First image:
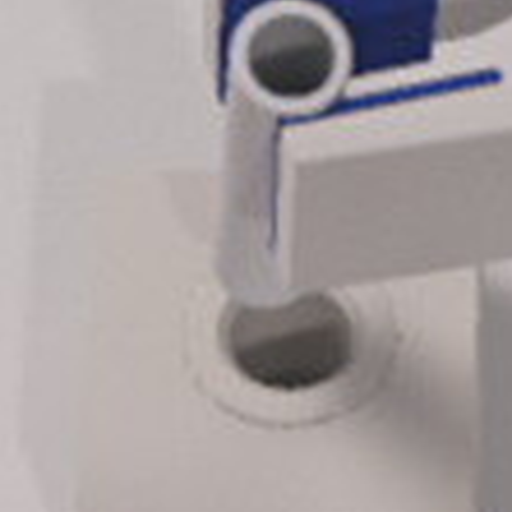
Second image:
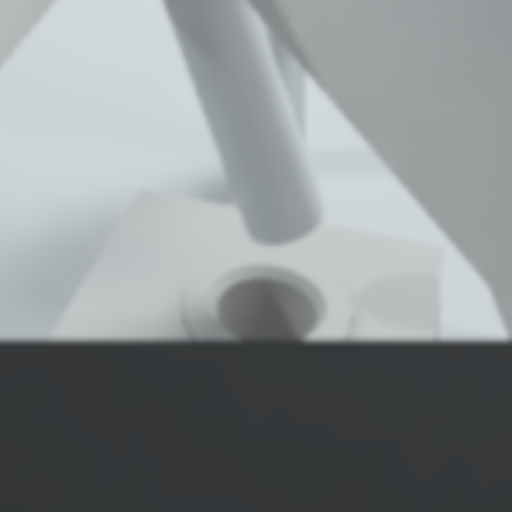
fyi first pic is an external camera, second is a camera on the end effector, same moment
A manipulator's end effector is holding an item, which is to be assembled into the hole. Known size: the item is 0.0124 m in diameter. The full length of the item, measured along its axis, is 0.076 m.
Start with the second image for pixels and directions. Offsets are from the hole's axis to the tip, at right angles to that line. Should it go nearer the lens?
Yes

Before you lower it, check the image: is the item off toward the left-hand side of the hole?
No
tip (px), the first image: (264, 256)
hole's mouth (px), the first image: (290, 331)
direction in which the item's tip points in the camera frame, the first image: [-0.12, 0.21, 0.97]
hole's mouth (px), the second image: (266, 302)
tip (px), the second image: (285, 216)
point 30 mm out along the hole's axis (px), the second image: (269, 112)
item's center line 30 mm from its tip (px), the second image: (220, 35)
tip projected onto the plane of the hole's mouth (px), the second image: (284, 295)
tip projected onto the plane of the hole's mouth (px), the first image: (270, 316)
